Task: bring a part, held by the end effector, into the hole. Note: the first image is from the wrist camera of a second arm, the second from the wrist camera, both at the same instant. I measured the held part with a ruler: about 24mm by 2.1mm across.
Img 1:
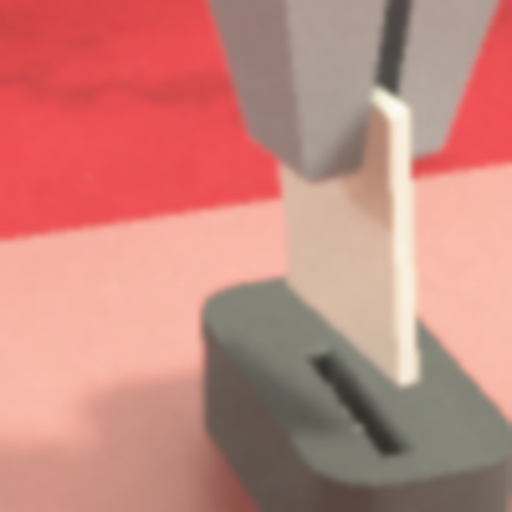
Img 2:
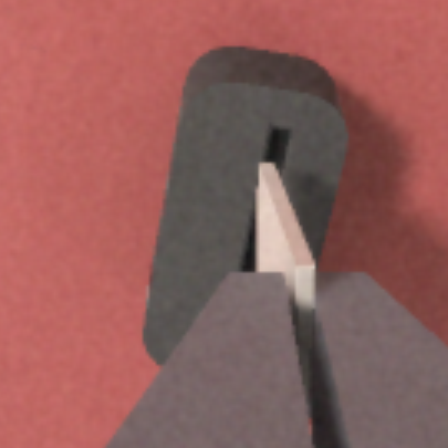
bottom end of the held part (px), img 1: [350, 332]
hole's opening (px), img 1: [354, 399]
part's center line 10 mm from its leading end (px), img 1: [346, 253]
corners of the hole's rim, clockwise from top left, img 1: [305, 352], [327, 348], [407, 449], [384, 453]
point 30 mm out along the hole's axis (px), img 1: [359, 141]
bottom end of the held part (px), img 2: [264, 242]
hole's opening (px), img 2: [265, 207]
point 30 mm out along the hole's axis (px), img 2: [272, 320]
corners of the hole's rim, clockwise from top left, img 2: [272, 129], [291, 132], [258, 280], [240, 277]
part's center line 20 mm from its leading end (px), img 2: [286, 310]
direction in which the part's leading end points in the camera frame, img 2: [-0.09, -0.21, 0.97]
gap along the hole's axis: 0.007 m
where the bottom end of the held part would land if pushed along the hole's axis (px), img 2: [263, 217]
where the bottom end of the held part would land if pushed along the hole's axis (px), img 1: [349, 391]
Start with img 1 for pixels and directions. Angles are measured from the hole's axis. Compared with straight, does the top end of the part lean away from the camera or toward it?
toward
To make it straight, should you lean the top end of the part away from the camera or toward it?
away
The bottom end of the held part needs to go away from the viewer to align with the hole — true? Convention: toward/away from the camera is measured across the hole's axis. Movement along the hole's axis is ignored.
no
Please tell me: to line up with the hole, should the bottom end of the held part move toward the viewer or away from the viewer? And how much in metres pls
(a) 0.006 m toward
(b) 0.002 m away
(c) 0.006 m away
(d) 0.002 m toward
d
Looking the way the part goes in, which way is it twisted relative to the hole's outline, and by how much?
Counterclockwise, 10°
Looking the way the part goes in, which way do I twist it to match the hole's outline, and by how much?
Clockwise, 10°
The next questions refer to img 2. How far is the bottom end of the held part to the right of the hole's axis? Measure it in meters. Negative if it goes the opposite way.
0.000
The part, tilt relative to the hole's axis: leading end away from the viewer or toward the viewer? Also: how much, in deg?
3 deg away
